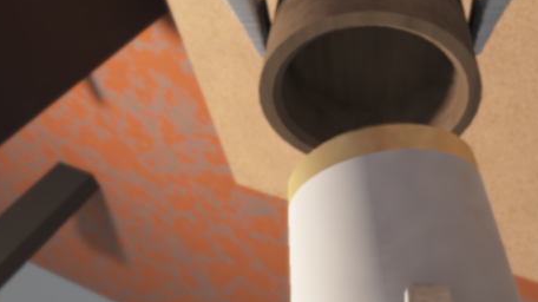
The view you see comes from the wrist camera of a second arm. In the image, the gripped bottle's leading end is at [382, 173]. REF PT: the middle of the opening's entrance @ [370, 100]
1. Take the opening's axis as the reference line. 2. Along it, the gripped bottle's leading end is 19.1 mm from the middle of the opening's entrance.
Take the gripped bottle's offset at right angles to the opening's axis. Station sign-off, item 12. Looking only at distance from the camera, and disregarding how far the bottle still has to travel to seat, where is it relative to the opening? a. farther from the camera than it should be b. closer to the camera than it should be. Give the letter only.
a

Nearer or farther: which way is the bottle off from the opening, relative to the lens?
Farther

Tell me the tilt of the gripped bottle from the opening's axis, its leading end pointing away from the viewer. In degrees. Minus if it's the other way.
-5.8

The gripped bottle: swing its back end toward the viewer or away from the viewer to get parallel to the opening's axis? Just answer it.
Toward

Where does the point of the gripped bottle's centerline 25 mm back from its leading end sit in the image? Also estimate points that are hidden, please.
[399, 271]

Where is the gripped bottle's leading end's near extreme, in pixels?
[382, 123]

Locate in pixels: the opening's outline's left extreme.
[280, 103]

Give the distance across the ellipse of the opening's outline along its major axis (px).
181 px

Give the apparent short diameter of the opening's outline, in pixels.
126 px

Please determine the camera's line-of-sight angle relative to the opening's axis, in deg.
46.3°

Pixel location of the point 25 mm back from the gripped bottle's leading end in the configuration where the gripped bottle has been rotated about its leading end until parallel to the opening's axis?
[384, 268]

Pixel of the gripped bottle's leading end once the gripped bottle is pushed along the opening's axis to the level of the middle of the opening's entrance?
[380, 117]
